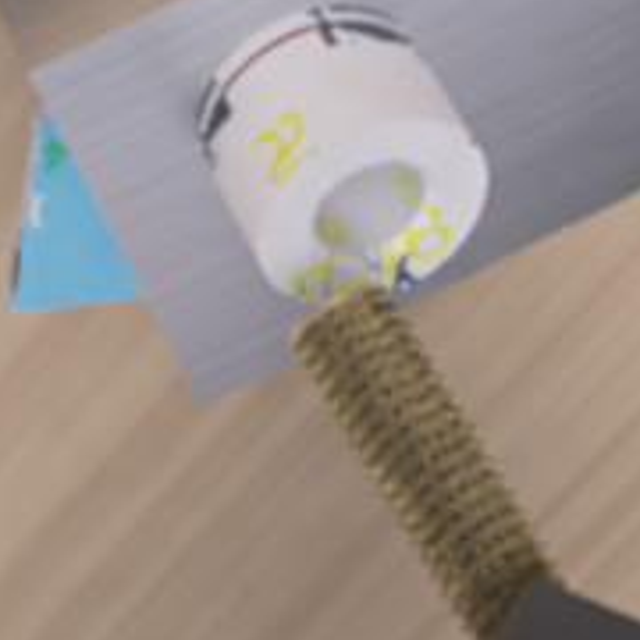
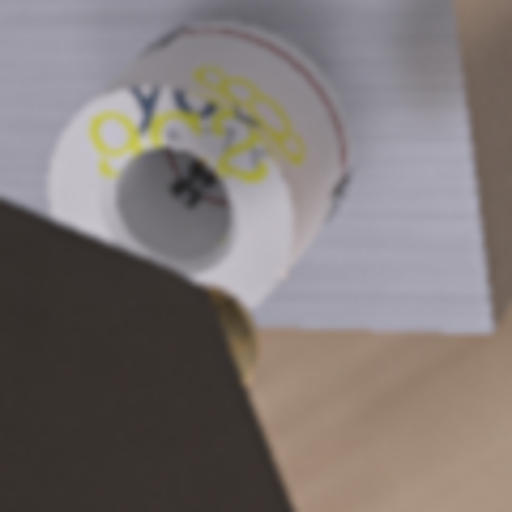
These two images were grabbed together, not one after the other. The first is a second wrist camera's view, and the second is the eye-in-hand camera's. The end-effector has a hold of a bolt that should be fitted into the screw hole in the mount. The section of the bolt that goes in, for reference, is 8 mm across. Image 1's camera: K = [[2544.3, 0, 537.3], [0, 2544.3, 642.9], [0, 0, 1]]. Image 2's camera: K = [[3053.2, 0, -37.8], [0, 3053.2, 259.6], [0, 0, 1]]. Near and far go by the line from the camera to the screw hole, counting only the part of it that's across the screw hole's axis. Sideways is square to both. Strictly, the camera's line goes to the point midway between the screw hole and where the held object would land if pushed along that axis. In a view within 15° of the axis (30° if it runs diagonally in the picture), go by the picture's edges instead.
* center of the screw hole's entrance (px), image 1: [374, 215]
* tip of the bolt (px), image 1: [336, 313]
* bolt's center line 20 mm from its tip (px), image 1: [488, 560]
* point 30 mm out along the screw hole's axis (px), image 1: [550, 521]
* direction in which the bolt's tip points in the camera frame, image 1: [-0.52, -0.84, 0.15]
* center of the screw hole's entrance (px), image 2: [169, 208]
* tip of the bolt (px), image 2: [207, 342]
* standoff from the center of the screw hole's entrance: 10 mm
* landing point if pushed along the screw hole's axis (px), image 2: [262, 274]
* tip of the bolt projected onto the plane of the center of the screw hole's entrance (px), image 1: [280, 210]
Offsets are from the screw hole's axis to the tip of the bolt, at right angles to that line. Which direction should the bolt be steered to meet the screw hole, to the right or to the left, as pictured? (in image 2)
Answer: It should be steered to the left.
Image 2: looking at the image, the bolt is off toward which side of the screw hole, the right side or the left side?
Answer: the right side
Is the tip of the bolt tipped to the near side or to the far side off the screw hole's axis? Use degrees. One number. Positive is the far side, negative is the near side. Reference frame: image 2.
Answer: 12
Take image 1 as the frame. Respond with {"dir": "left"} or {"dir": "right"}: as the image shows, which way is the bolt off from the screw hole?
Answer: {"dir": "left"}
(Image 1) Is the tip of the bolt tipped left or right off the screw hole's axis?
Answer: left
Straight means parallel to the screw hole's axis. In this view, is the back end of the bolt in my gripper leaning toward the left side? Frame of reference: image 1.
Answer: No
